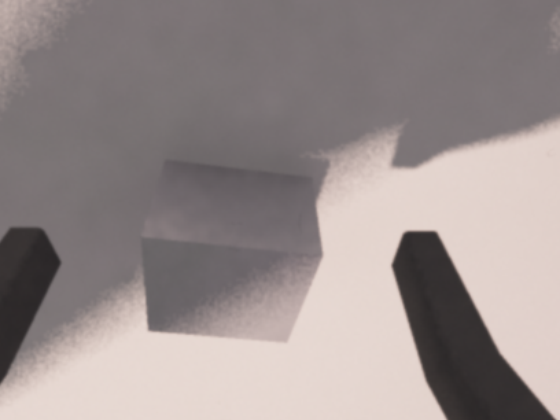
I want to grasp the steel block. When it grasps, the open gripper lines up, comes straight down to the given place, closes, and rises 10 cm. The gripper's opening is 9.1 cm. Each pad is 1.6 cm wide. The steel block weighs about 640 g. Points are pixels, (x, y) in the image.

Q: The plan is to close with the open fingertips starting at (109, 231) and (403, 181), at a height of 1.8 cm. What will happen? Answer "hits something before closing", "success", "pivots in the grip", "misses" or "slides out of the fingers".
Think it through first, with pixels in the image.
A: Way in: clear.
The fingers overlap it by 1.5 cm from their tips.
They meet a corner or a slope.
That's too steep for friction to hold.
Answer: slides out of the fingers
